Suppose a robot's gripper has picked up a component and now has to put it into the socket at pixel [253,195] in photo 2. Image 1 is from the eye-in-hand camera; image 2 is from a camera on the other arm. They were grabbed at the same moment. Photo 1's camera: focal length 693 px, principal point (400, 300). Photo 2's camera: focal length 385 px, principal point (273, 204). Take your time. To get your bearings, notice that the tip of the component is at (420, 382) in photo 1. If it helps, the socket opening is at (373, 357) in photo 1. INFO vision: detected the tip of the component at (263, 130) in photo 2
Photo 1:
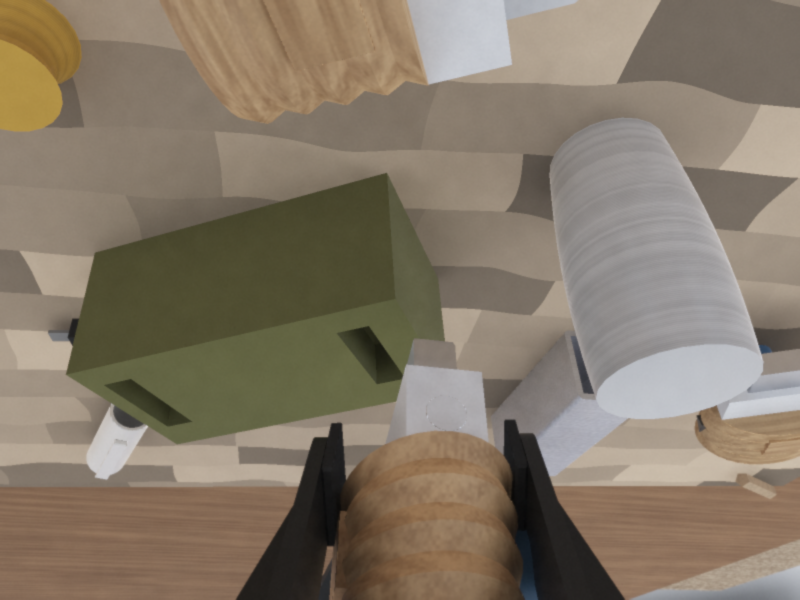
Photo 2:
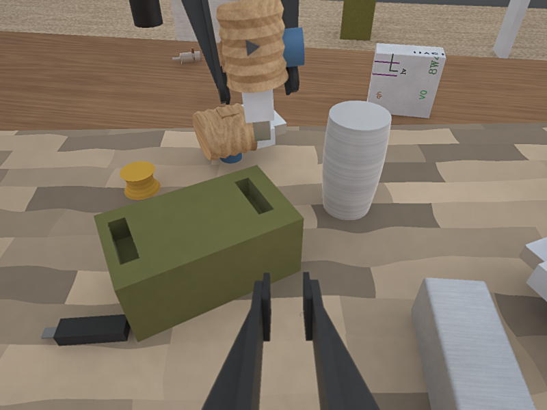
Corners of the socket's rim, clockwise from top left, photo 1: (336, 333), (368, 325), (405, 378), (376, 384)
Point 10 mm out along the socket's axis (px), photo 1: (374, 389)
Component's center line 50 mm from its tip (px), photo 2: (252, 38)
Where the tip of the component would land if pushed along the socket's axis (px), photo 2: (264, 163)
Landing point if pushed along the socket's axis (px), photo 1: (413, 297)

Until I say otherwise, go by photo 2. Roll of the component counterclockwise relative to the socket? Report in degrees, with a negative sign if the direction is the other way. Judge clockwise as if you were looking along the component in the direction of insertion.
-27

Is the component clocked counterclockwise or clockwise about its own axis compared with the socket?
Clockwise

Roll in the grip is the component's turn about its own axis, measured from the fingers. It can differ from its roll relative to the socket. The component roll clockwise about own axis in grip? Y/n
Yes

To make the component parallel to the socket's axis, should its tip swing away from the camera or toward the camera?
Away

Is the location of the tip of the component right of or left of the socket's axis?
Right

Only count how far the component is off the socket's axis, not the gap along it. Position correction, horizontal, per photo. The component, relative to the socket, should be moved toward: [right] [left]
Left

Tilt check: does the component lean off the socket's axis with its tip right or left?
Right

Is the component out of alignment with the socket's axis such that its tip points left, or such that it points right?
Right

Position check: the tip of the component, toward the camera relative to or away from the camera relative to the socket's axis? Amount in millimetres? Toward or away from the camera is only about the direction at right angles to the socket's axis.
Away, 30 mm

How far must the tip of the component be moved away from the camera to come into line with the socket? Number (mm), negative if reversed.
-30

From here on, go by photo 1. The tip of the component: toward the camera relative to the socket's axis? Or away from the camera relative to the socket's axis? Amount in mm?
Toward, 29 mm

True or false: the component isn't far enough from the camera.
True

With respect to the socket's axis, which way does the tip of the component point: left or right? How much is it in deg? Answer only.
Right, 3 degrees
